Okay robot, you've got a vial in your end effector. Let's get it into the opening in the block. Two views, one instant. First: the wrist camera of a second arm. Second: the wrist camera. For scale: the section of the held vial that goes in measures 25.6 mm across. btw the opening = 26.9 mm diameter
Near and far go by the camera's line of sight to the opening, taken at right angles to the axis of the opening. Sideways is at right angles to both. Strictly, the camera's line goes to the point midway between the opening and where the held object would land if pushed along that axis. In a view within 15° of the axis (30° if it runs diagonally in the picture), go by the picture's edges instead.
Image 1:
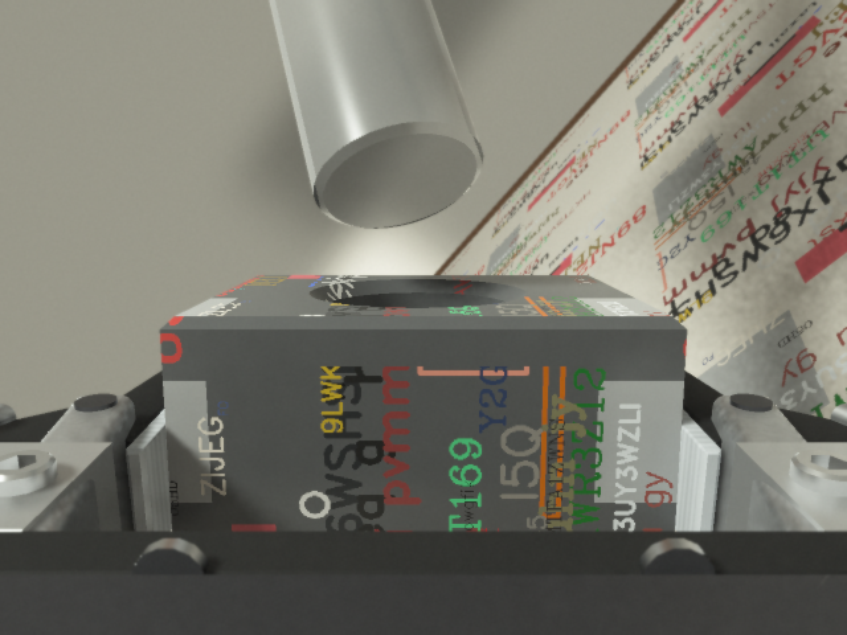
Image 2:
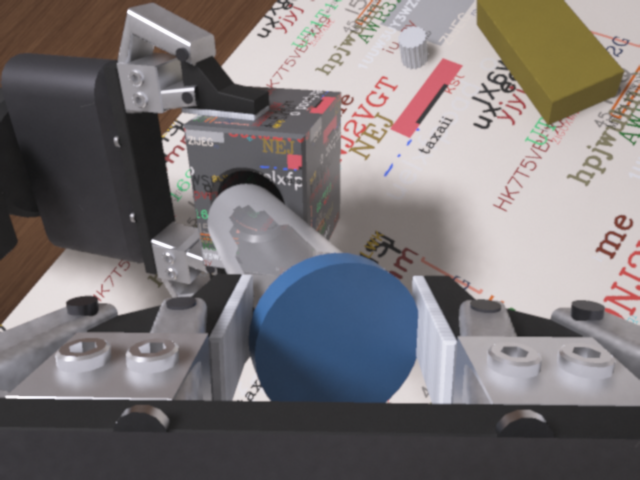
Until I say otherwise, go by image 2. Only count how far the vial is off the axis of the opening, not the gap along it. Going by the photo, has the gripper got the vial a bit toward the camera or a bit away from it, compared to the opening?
A bit toward the camera, 4.8 mm.
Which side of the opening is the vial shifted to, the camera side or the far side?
The camera side, 4.8 mm.
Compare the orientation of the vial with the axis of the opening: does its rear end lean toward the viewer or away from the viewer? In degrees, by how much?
Toward, 32.4°
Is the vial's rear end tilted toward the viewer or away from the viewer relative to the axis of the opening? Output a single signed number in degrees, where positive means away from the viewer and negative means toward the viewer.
-32.4
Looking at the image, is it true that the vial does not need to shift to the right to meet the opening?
Yes
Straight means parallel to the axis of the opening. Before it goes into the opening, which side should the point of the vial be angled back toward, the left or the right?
It should be angled back toward the right.
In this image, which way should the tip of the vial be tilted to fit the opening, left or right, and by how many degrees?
Right, 15.3 degrees
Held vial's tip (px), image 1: [401, 185]
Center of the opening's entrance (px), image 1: [417, 291]
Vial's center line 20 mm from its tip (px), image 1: [371, 80]
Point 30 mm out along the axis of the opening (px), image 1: [417, 73]
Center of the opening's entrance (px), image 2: [248, 206]
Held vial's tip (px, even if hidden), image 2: [245, 220]
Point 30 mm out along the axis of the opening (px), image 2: [215, 247]
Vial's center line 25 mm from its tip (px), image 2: [259, 239]
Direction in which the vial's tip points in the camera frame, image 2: [-0.30, -0.25, 0.92]
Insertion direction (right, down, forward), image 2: [0.26, -0.49, 0.83]
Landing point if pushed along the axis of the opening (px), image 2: [260, 201]
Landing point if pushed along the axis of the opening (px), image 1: [401, 287]
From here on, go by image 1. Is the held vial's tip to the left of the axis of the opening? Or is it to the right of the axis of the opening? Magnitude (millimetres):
Left, 2.4 mm
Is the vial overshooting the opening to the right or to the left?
left
